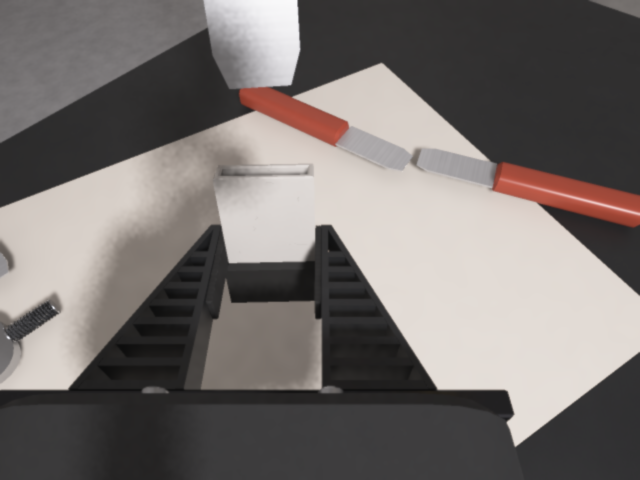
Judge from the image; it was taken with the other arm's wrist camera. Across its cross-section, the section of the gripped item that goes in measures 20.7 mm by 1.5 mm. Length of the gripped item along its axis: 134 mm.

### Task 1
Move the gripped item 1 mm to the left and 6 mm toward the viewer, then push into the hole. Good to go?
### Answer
Not yet. Swing the gripped item's back end 8 degrees toward the viewer, pivoting on its tip. Turn it 6 degrees clockwise, as seen from its back end. Then make that move, and guide it straight in.

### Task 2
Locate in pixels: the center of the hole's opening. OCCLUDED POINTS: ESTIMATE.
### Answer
(264, 170)

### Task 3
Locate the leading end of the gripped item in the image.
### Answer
(260, 86)

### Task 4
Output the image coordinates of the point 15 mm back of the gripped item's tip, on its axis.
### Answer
(252, 18)

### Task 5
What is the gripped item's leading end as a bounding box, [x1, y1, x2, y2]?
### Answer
[229, 84, 291, 89]

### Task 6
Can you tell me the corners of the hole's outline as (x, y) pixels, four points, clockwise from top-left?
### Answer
(222, 167), (307, 165), (307, 173), (219, 175)

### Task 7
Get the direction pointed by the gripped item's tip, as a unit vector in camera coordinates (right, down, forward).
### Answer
[0.04, 0.85, 0.53]

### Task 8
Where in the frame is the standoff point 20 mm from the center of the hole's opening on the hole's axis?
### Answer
(256, 97)

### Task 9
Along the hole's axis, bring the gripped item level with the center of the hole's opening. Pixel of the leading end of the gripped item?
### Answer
(267, 159)
